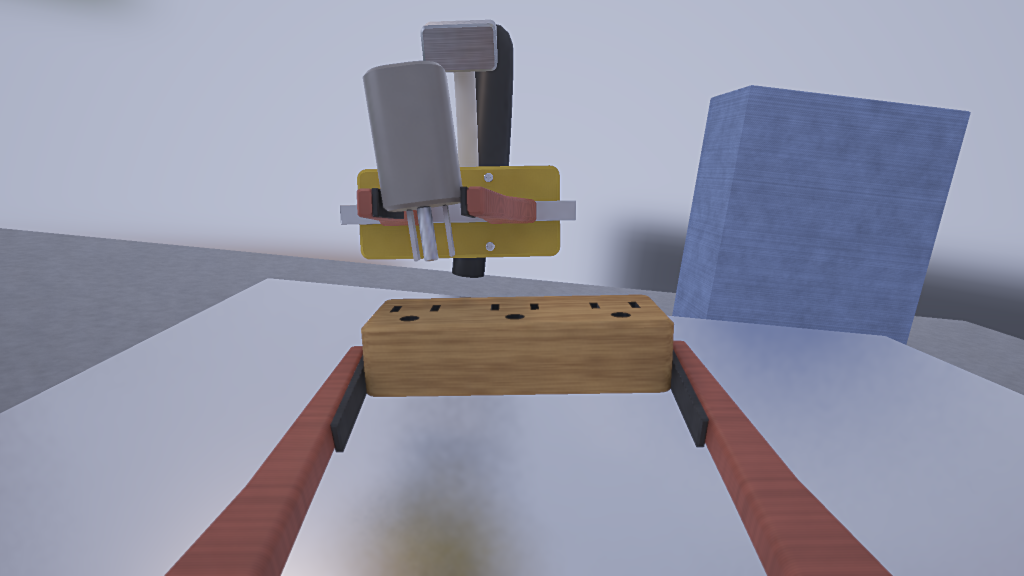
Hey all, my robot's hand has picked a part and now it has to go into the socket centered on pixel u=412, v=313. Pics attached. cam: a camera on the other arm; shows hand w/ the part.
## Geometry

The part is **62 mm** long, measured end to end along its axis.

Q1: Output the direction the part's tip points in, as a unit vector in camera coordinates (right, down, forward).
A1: [0.13, 0.98, 0.13]

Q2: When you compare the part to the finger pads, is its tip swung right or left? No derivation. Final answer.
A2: Right

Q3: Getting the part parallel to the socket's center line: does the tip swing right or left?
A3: Left

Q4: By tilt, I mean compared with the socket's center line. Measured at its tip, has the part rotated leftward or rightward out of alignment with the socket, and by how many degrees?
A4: Rightward, 5°

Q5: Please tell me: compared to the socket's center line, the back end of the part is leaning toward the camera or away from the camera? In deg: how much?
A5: Away, 7°

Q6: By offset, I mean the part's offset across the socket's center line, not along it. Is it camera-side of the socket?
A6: No.
